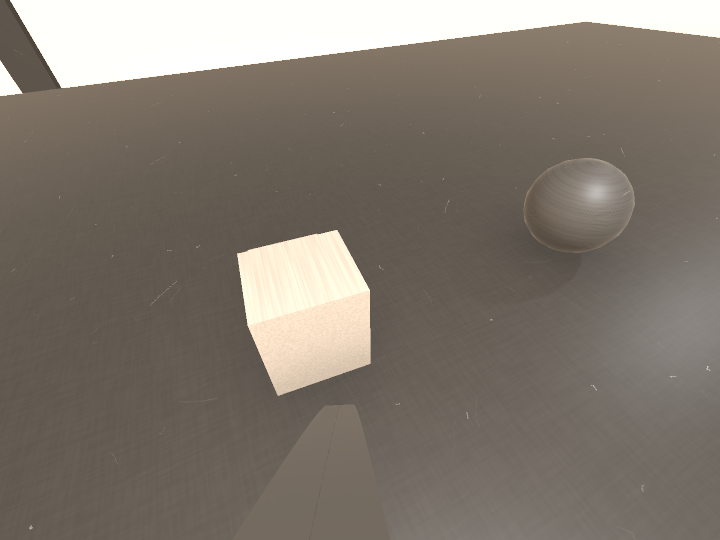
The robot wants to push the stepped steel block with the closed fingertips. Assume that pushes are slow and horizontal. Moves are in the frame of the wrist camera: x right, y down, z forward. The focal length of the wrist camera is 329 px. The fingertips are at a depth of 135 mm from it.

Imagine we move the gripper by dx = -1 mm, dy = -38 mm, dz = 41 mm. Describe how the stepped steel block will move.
It slides, and turns counterclockwise by about 15° (seen from above).
